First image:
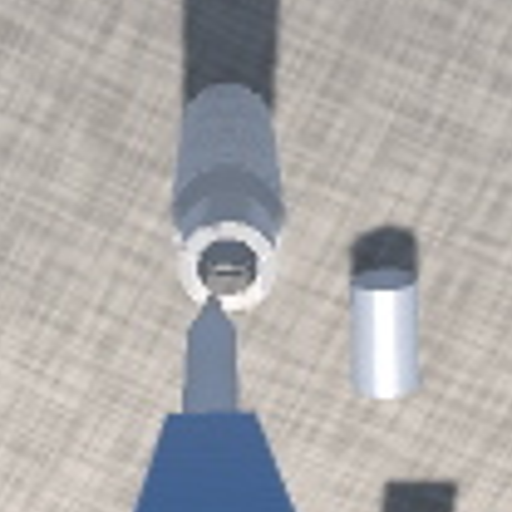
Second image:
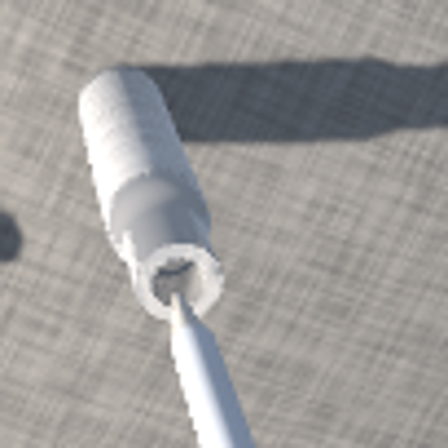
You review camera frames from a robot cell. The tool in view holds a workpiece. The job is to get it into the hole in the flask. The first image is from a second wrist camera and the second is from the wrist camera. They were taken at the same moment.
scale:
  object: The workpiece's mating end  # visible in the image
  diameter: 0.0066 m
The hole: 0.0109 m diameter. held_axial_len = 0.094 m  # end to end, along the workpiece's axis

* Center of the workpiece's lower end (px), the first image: x=213, y=295
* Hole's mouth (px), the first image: x=227, y=267
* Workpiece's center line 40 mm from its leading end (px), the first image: x=210, y=387
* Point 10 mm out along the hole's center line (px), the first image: x=228, y=285
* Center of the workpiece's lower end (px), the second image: x=178, y=295
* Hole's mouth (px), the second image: x=179, y=283
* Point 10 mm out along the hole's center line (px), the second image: x=187, y=306
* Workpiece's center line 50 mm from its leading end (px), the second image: x=226, y=439
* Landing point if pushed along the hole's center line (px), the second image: x=170, y=272
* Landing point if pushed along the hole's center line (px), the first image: x=213, y=276
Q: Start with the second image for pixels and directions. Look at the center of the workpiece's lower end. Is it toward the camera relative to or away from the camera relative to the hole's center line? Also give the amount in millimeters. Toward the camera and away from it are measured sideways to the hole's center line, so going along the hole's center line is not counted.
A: Toward, 2.9 mm
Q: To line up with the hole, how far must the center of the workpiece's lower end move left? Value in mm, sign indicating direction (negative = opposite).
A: -1.0
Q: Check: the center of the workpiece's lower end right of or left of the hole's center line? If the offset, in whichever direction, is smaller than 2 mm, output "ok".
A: ok
